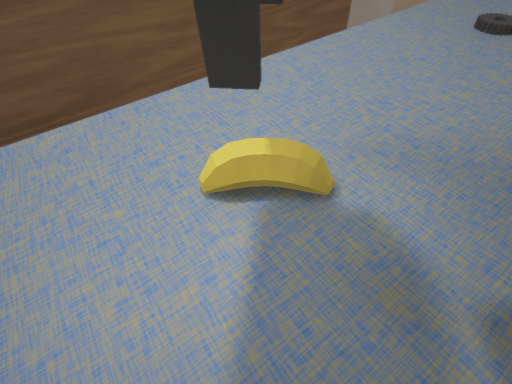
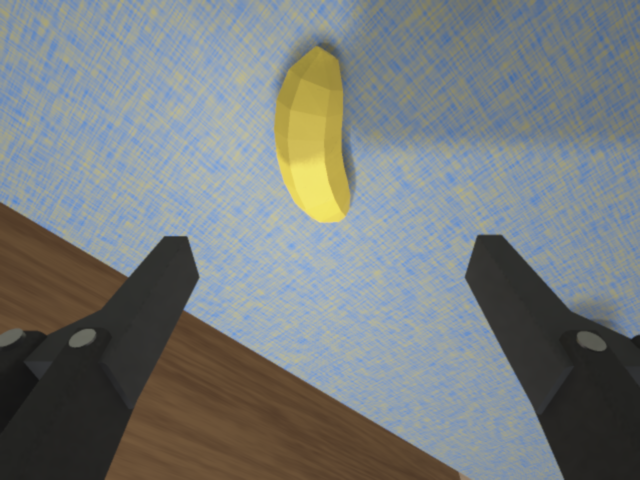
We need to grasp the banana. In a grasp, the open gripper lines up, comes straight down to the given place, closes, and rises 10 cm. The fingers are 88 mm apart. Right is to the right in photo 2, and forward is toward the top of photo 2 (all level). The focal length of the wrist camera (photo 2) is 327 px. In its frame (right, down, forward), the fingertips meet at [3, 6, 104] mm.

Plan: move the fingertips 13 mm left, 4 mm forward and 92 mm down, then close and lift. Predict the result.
It's held firmly, and lifts cleanly.

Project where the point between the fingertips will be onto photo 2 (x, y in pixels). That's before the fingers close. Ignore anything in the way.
[306, 149]
